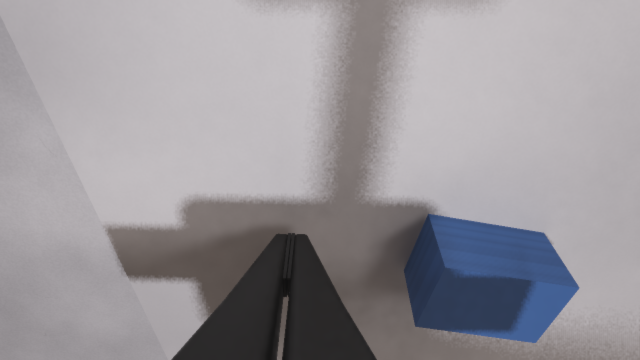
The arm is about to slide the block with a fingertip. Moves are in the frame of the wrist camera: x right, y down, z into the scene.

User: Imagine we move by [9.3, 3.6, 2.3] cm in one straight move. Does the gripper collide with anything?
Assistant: Yes
